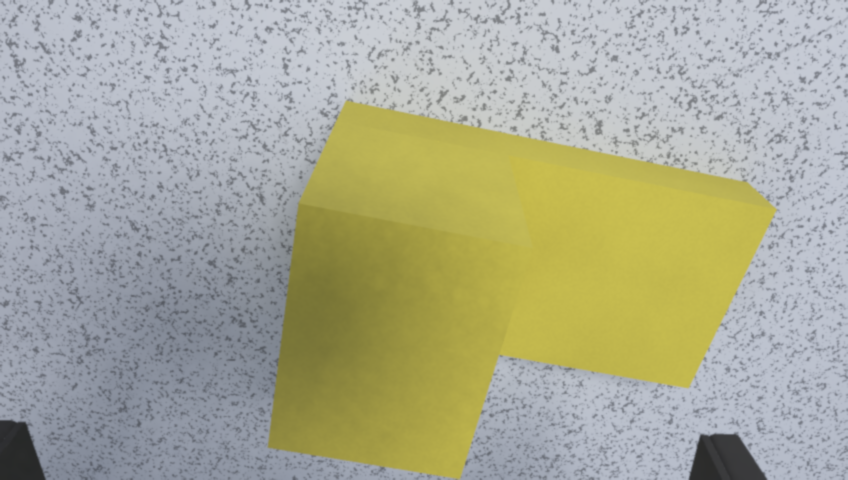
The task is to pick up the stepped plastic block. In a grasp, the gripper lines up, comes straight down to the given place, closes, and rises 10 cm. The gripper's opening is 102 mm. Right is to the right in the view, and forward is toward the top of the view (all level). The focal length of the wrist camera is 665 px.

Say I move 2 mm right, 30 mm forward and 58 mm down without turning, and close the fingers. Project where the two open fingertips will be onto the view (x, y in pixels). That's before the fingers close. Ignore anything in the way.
(156, 152) and (635, 158)

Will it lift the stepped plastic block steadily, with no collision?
Yes.
